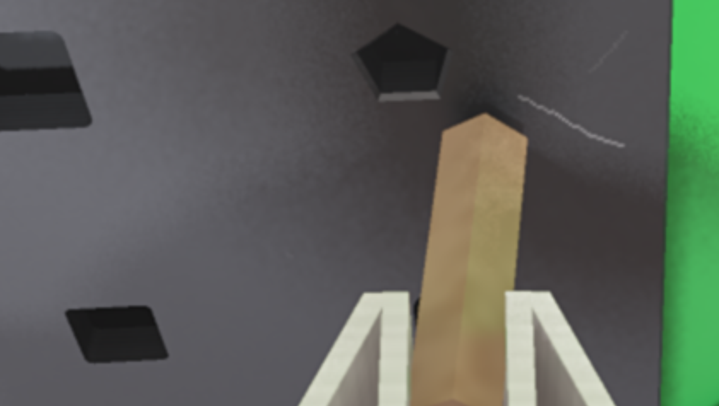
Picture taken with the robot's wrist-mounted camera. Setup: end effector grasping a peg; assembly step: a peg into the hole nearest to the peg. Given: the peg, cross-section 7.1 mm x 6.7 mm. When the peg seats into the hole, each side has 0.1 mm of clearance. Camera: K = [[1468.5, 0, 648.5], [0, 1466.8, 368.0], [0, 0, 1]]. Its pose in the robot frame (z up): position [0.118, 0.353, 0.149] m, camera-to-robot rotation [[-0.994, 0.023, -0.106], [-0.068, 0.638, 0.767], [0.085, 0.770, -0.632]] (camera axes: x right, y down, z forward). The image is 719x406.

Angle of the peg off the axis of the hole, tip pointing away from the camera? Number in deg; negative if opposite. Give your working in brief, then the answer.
Tip at [485, 144]
20 mm back along its center line: [463, 335]
If it were straight, that would be at [489, 319]
The difference has a component of 17.4 px further from the camera
At about 8.54 px/mm, that's 17.4 / 8.54 = 2.0 mm
Its rear end leans asin(2.0 / 20) = 6° that way, so its tip points nearer to the camera
Answer: -6
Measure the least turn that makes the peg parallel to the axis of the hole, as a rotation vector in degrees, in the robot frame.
[6, -6, 0]
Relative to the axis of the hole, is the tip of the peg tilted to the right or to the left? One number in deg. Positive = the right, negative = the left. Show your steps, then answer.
Tip at [485, 144]
20 mm back along its center line: [463, 335]
If it were straight, that would be at [489, 319]
The difference has a component of 24.7 px to the left
At about 13.05 px/mm, that's 24.7 / 13.05 = 1.9 mm
Its rear end leans asin(1.9 / 20) = 5° that way, so its tip points to the right
Answer: 5
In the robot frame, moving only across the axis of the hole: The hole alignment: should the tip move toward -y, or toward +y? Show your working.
Move to the right ≈ -6.7 mm, along [-1.00, 0.04, 0.00]
Move further from the camera ≈ -6.5 mm, along [0.04, 1.00, 0.00]
y: -6.7 × 0.04 + -6.5 × 1.0 = -6.8 mm
Answer: -y
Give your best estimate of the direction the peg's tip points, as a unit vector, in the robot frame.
[-0.10, -0.10, -0.99]
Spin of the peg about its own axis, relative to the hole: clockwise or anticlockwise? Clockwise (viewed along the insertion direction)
clockwise
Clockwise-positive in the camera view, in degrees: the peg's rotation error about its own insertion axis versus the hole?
4°
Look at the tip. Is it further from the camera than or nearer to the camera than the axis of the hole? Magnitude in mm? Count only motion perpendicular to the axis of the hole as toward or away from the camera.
6.5 mm further
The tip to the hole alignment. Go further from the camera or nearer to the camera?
nearer
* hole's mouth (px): [404, 66]
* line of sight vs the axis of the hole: 39°
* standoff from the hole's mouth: 2.0 mm
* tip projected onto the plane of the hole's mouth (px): [484, 128]
